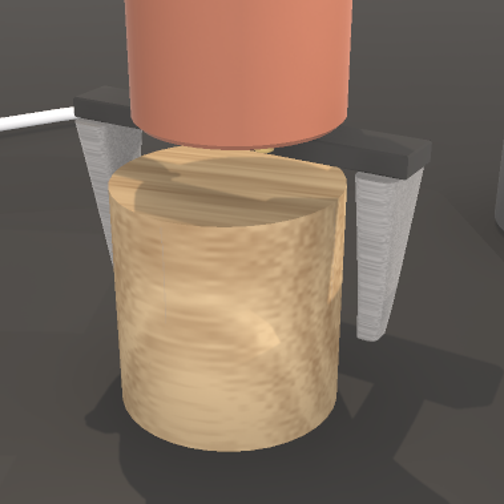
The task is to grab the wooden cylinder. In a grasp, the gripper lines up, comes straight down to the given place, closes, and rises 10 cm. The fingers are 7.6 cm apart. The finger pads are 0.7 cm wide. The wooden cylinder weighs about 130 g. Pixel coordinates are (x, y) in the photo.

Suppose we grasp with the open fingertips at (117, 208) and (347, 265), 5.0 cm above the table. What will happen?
It's held firmly, and lifts cleanly.
